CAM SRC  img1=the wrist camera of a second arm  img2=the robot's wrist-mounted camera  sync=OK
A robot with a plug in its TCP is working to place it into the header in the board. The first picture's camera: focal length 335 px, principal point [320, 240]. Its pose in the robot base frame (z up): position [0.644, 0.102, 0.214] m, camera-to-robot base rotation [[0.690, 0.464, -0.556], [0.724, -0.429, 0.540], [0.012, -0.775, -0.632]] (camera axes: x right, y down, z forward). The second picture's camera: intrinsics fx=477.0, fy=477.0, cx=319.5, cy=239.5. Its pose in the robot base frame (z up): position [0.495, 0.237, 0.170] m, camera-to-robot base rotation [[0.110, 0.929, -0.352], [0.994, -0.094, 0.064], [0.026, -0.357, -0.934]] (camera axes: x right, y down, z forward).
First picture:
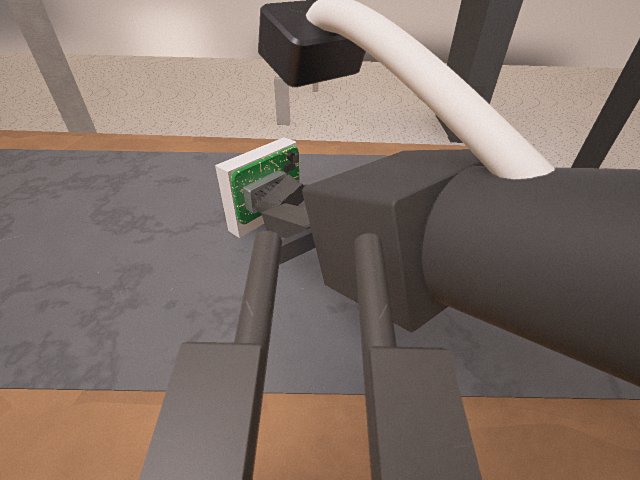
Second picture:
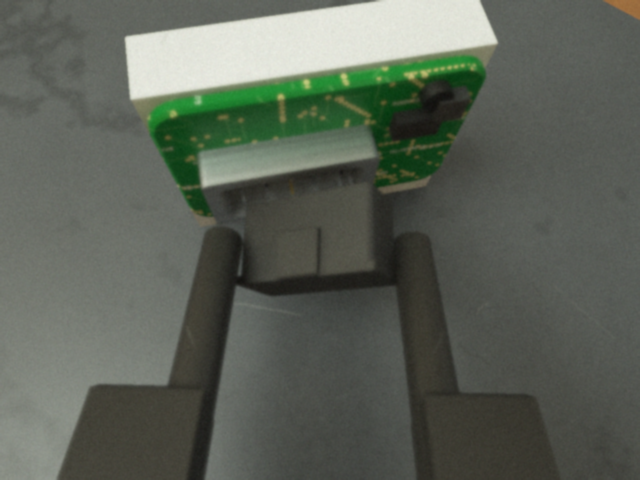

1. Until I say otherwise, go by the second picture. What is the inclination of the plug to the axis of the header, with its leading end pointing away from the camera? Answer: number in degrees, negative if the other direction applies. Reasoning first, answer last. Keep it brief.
If it were straight, the plug would be seen about 66° from end-on
It's seen about 68° from end-on
Its rear end leans 68 - 66 = 2° further from the camera, so its leading end points nearer to the camera
Answer: -2
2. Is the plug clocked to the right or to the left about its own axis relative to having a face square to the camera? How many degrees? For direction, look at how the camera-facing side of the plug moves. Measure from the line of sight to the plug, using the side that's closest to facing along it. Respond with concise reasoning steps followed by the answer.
Across its leading end, its midline runs from [261, 215] to [383, 192]
Square to the camera, that would run from [248, 203] to [387, 206]
So it's rolled about 29° to the left
Answer: 29 degrees left
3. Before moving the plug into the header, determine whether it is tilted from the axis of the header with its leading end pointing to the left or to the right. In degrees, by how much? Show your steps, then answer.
Leading end at [318, 204]
10 mm back along its center line: [317, 245]
If it were straight, that would be at [327, 243]
The difference has a component of 10.1 px to the left
At about 4.33 px/mm, that's 10.1 / 4.33 = 2.3 mm
Its rear end leans asin(2.3 / 10) = 13° that way, so its leading end points to the right
Answer: 13 degrees right
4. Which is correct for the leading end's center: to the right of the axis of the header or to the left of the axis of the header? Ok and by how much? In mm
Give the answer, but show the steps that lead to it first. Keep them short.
Leading end at [318, 204], header at [293, 193]
Gap along the axis ≈ 4.1 mm
Pushed straight in, it lands at [314, 189]
Its miss has a component of 21.4 px to the right
Scale that way ≈ 4.16 px/mm
Offset = 21.4 / 4.16 = 5.1 mm
Answer: 5.1 mm right
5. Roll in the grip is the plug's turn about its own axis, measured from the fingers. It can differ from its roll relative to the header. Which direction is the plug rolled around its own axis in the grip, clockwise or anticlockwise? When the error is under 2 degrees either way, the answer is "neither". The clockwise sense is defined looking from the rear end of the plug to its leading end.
Anticlockwise
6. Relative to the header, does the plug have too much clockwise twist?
No.
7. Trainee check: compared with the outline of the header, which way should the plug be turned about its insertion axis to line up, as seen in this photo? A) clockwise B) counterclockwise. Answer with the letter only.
A
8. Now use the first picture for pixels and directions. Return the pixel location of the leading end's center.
[278, 192]
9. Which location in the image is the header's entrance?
[270, 193]
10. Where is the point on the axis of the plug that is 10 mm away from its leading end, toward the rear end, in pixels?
[284, 198]
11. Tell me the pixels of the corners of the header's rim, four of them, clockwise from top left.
[253, 193], [284, 177], [285, 193], [255, 209]
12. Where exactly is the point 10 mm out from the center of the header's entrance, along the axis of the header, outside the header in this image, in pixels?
[278, 197]
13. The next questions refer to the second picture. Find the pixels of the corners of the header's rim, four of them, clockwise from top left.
[218, 191], [364, 166], [358, 195], [228, 218]
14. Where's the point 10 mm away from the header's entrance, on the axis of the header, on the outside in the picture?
[301, 231]
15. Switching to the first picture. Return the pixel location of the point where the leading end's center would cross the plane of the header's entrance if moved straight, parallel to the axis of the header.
[274, 190]
